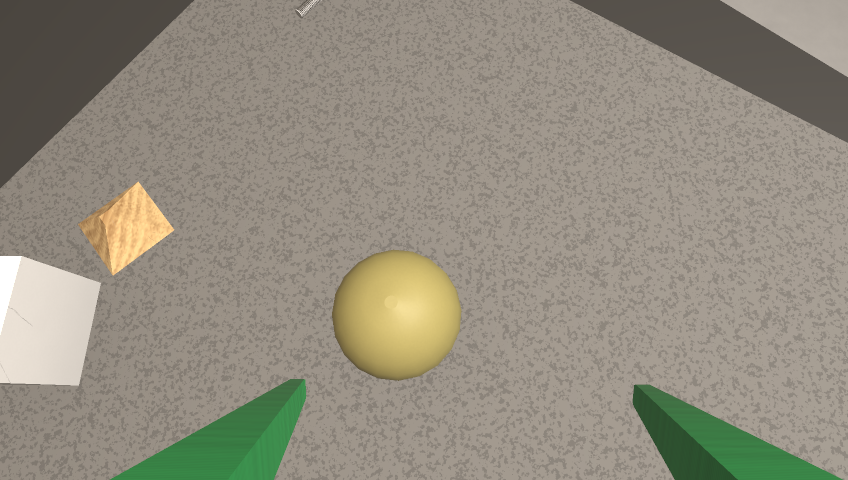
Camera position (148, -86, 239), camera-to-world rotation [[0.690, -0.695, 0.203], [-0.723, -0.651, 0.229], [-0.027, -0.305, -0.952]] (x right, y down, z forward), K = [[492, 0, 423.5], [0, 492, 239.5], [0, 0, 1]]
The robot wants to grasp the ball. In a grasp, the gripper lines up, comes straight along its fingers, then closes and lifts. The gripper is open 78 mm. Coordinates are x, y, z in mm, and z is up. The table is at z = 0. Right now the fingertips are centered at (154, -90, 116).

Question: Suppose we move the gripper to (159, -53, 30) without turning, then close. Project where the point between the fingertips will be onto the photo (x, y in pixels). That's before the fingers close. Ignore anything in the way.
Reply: (397, 321)

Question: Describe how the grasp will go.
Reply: It's held firmly, and lifts cleanly.
